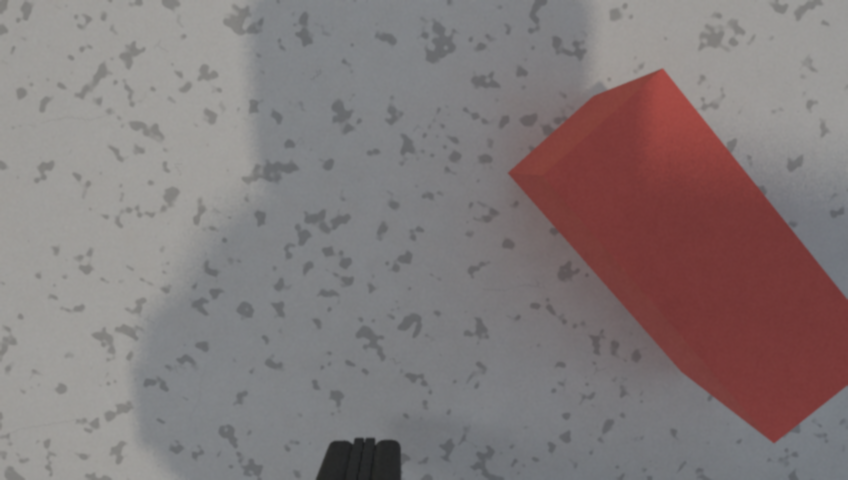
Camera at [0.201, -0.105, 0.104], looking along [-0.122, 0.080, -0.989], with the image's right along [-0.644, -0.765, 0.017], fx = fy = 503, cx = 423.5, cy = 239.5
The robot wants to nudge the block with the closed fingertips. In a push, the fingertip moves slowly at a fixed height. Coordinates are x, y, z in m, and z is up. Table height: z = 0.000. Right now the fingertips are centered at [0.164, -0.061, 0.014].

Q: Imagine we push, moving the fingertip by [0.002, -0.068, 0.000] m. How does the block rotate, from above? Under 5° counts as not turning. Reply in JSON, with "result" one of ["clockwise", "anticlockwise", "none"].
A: {"result": "clockwise"}
